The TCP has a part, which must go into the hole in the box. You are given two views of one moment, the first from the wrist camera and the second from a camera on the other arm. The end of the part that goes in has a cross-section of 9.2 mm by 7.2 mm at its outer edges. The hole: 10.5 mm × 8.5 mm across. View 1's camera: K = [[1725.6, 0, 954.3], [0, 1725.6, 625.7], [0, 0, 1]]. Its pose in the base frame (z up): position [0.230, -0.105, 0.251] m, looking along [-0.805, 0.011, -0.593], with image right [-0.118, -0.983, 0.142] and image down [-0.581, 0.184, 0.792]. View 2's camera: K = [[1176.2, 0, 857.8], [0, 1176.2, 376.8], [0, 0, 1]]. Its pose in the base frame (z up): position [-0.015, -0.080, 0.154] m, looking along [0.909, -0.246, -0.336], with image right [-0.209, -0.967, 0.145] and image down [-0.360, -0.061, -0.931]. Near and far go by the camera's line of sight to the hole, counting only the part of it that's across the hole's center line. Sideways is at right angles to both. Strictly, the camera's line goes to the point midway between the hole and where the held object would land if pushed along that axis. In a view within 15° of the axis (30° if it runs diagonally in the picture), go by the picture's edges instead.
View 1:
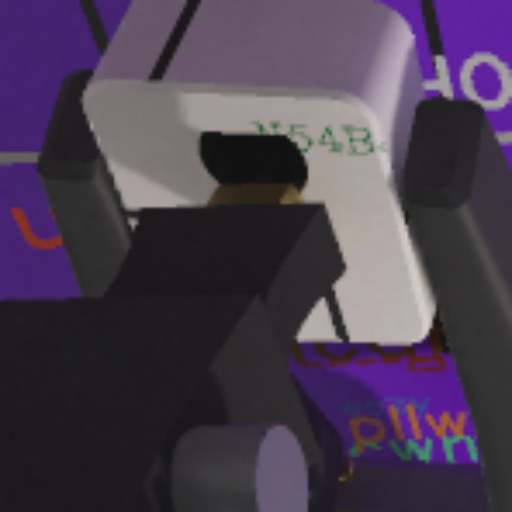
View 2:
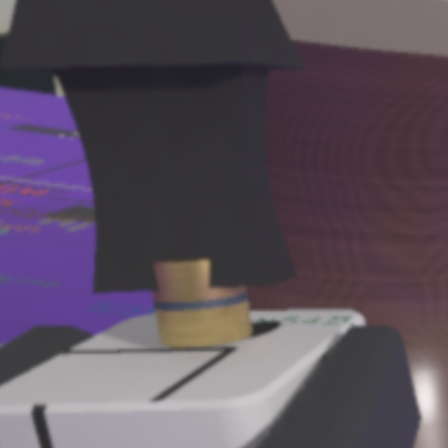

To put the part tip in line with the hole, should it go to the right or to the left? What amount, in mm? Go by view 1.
2 mm left
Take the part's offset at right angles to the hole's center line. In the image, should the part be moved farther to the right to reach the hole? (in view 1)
No
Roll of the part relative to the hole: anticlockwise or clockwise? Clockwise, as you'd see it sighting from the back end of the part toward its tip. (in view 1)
Anticlockwise
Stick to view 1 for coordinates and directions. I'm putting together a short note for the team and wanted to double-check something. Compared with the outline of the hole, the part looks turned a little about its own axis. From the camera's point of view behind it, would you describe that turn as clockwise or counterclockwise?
Counterclockwise
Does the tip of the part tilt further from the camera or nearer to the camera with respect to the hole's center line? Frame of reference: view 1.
Further
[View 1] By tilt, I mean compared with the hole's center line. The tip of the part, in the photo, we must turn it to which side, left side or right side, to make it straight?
left
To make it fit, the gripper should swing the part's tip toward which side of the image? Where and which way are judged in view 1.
Left
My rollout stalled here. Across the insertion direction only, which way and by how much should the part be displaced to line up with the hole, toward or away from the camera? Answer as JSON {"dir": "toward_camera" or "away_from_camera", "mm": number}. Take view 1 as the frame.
{"dir": "toward_camera", "mm": 5}
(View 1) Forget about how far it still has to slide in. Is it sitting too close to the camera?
No
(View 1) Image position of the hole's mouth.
(253, 160)
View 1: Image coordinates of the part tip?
(263, 205)
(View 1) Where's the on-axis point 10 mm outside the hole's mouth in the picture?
(226, 225)
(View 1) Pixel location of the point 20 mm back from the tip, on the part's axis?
(199, 320)
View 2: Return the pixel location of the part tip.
(207, 339)
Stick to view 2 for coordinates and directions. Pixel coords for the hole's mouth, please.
(231, 329)
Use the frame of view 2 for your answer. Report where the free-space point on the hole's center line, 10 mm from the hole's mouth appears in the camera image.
(215, 245)
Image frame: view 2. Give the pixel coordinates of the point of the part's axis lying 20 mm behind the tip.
(179, 158)
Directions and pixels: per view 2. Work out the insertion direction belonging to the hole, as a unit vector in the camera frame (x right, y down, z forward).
[0.01, 0.94, 0.33]
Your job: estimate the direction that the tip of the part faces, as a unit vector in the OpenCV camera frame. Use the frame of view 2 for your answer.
[0.03, 0.97, 0.22]
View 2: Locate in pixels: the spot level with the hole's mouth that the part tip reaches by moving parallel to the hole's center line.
(208, 343)
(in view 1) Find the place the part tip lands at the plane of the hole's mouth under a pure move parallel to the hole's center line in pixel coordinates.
(264, 202)
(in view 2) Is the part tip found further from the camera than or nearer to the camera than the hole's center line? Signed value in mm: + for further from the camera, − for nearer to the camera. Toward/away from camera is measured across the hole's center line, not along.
-4
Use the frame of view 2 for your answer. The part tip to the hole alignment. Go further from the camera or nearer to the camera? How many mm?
4 mm further
